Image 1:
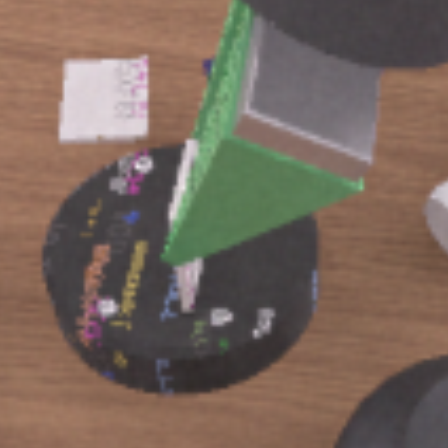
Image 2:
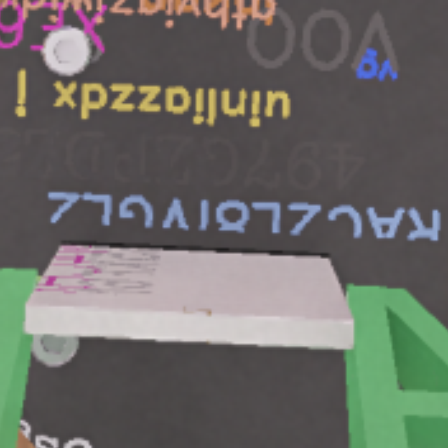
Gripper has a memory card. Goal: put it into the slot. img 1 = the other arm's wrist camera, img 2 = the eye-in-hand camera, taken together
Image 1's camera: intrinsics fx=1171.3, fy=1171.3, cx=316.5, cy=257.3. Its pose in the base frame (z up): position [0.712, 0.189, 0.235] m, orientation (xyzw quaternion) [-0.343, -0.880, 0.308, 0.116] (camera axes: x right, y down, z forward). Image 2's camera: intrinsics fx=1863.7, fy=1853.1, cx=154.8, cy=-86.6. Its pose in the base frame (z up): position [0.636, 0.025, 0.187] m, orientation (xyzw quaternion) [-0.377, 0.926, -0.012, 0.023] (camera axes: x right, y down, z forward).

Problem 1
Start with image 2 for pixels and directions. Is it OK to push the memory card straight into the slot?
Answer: Yes. It's lined up and straight, so push it straight in.
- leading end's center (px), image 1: (195, 270)
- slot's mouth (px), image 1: (196, 273)
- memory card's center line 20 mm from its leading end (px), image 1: (187, 214)
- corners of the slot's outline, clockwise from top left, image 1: (199, 233), (209, 233), (193, 315), (182, 314)
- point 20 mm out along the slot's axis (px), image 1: (188, 218)
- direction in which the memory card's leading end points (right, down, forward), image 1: [0.01, 0.62, 0.78]
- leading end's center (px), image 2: (194, 262)
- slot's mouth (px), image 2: (194, 261)
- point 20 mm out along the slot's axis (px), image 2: (191, 297)
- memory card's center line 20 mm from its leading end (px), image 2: (191, 299)
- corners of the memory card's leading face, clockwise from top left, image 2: (61, 244), (328, 257), (327, 280), (60, 268)
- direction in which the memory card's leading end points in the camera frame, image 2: [0.03, 0.04, 1.00]
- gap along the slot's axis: 1.1 mm
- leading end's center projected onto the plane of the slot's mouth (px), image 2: (194, 261)
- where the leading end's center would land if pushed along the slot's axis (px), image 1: (196, 273)
